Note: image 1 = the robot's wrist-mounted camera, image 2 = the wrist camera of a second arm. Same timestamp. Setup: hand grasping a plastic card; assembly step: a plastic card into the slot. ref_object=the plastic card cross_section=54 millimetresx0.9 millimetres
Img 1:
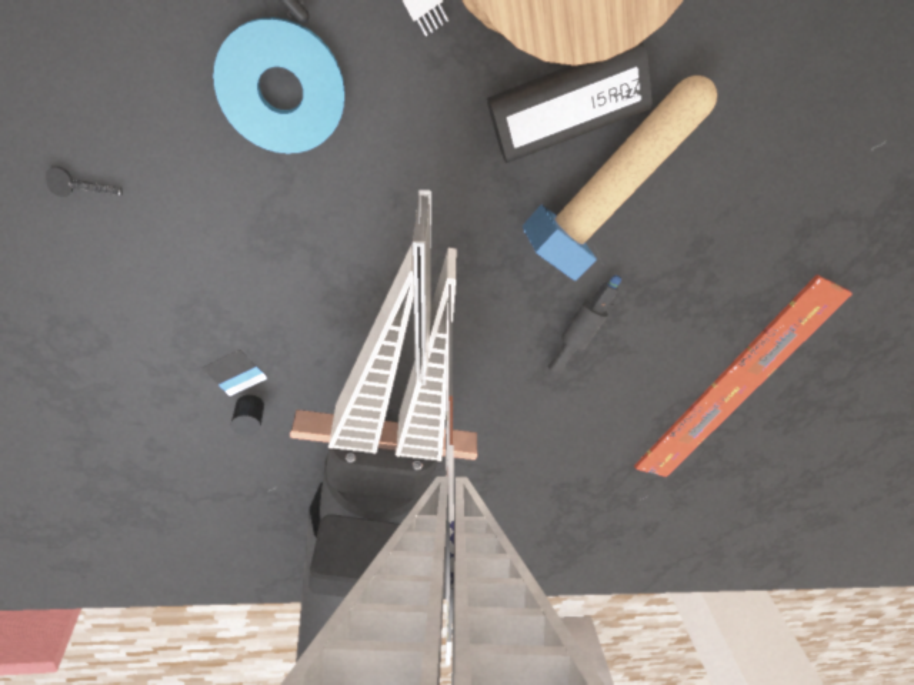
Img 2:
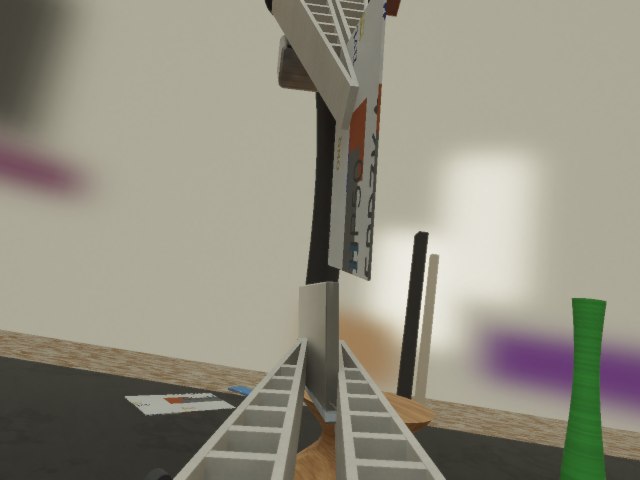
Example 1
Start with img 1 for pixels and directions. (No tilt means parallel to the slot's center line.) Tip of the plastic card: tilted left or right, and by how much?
Left by 2°

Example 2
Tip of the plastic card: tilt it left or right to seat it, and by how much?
Right by 2°

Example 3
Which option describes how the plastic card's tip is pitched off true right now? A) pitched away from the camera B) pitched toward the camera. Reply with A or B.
B

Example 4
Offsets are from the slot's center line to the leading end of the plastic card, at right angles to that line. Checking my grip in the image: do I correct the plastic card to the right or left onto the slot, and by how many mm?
Left, 10 mm

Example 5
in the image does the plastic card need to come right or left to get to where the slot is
left

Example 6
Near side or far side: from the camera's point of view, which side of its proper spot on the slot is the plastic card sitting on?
Far side

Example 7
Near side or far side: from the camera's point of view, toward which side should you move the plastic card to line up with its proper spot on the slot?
Near side

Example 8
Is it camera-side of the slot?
No.
